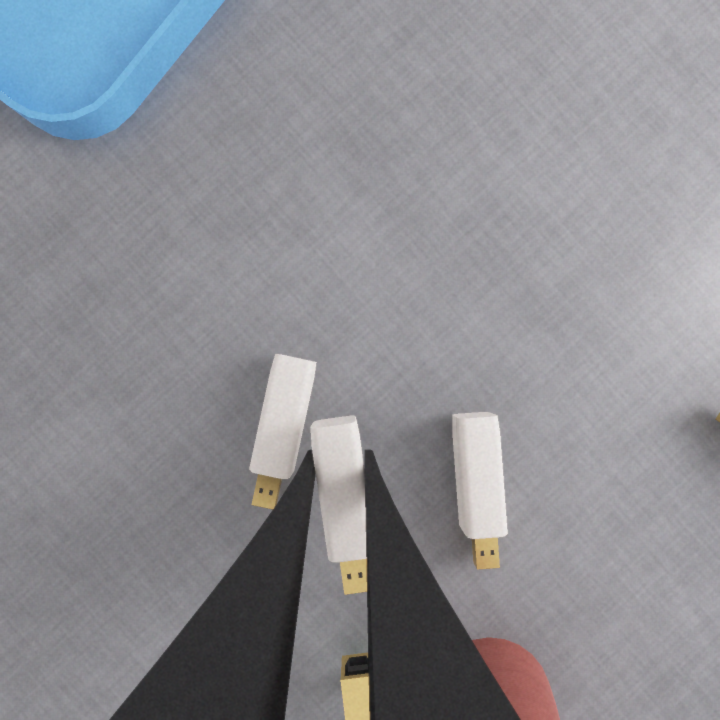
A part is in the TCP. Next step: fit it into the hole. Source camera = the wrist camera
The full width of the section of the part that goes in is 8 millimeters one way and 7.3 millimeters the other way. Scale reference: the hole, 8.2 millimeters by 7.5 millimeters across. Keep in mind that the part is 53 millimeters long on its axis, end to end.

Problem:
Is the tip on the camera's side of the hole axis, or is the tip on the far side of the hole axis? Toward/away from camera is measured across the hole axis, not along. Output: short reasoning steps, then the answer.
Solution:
Tip at (357, 586), hole at (357, 665)
Gap along the axis ≈ 26.5 mm
Pushed straight in, it lands at (367, 669)
Its miss has a component of 5.8 px towards the camera
Scale that way ≈ 2.44 px/mm
Offset = 5.8 / 2.44 = 2.4 mm
=> camera's side
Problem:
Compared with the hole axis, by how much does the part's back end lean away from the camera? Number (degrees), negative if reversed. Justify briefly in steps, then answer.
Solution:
If it were straight, the part would be seen about 60° from end-on
It's seen about 57° from end-on
Its back end leans 60 - 57 = 3° towards the camera, so its tip points away from the camera
=> -3
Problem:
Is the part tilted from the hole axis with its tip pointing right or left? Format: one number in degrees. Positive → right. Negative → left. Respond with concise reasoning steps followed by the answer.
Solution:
Tip at (357, 586)
50 mm back along its center line: (335, 432)
If it were straight, that would be at (338, 430)
The difference has a component of 3.7 px left
At about 3.17 px/mm, that's 3.7 / 3.17 = 1.2 mm
Its back end leans asin(1.2 / 50) = 1° that way, so its tip points right
=> 1
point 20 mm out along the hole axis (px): (350, 603)
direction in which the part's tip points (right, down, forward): [0.14, 0.99, 0.05]
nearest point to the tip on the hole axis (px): (347, 583)
